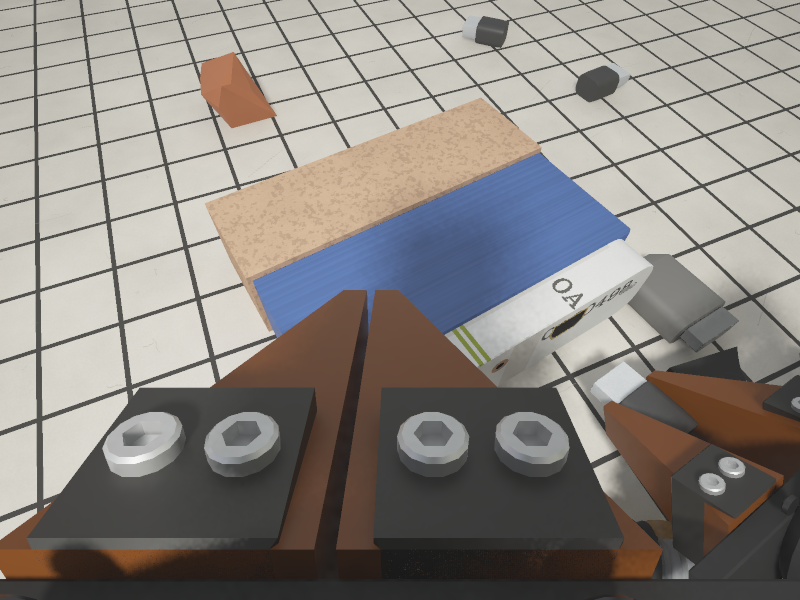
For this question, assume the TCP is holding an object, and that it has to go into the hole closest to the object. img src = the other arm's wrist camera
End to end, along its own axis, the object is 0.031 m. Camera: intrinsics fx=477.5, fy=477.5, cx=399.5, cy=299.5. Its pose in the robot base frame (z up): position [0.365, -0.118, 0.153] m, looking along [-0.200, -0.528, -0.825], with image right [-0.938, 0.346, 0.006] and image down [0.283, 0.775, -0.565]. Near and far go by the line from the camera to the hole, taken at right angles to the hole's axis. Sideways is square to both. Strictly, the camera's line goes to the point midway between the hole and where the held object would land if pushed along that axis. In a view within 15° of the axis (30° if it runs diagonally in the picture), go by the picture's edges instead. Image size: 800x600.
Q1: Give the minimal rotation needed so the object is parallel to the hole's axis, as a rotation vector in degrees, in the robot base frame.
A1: [-6, -1, -2]
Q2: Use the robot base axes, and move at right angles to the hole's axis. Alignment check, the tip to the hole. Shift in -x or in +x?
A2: -x
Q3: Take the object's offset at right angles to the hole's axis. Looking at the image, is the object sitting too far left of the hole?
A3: Yes
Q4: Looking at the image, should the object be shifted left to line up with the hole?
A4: No
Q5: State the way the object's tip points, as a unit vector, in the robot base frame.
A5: [0.24, -0.96, -0.11]
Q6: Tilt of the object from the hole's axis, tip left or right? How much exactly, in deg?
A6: left, 6 degrees
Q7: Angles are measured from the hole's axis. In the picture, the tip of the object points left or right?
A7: left
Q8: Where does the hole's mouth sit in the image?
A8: (567, 325)
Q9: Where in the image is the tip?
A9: (604, 378)
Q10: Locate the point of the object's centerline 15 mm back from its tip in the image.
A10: (637, 407)
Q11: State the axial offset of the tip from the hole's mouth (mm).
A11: 25.2 mm
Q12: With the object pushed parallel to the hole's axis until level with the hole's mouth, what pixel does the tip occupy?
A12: (559, 330)
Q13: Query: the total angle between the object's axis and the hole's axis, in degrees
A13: 7 degrees
